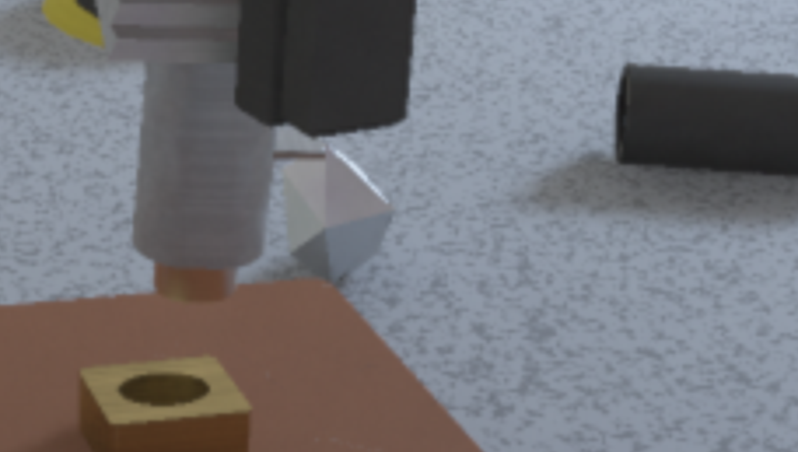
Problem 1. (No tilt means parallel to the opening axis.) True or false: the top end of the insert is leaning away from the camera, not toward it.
False

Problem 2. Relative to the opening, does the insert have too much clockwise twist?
Yes.

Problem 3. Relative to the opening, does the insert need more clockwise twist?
No.

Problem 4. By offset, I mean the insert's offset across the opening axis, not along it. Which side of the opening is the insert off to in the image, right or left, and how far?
Right, 2.7 mm

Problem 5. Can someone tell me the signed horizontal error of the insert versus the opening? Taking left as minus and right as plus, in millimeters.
+2.7 mm

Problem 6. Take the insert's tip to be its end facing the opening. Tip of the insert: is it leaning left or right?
Left.

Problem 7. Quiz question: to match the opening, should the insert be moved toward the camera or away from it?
Toward it
